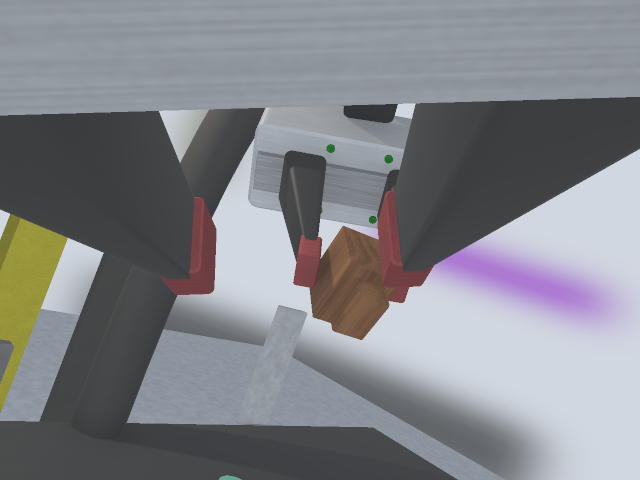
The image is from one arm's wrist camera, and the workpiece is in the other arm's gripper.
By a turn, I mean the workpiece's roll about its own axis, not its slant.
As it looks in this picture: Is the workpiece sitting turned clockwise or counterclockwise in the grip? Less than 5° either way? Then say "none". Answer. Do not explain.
clockwise
